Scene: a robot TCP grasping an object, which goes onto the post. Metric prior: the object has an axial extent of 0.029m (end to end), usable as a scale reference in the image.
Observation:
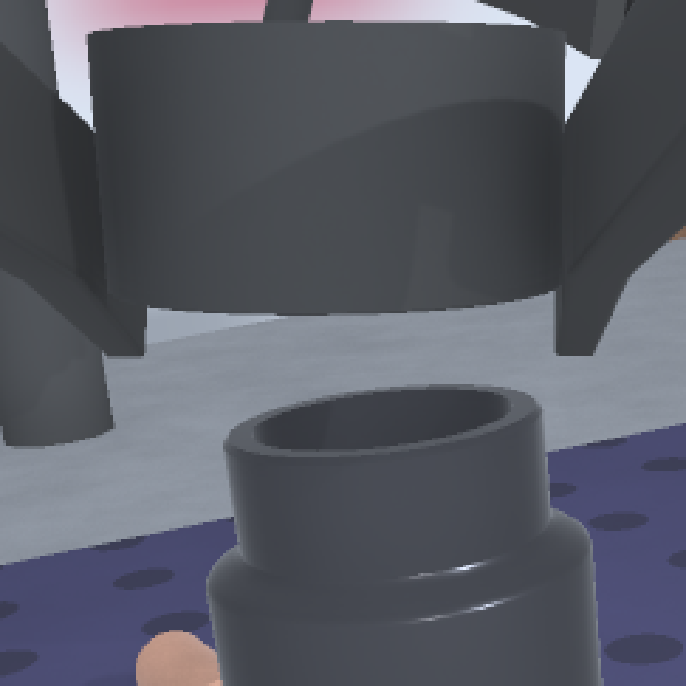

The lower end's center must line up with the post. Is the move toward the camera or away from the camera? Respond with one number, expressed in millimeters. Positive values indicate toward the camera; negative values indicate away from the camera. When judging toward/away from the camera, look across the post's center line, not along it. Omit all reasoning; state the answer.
-32.4

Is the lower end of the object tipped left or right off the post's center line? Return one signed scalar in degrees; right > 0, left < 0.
-5

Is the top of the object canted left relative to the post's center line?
no

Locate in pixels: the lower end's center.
[337, 284]

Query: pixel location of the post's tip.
[382, 417]

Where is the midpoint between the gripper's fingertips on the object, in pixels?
[350, 286]

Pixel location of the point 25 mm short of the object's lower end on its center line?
[330, 70]

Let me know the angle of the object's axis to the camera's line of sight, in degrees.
83°

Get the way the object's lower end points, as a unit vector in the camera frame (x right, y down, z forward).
[0.01, 0.95, 0.30]

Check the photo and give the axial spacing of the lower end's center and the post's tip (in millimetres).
24.0 mm

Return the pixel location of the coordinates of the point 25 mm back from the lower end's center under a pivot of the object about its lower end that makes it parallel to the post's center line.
[310, 71]

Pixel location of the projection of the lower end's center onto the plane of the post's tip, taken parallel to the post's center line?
[361, 472]

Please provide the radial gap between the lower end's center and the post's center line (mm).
32.6 mm
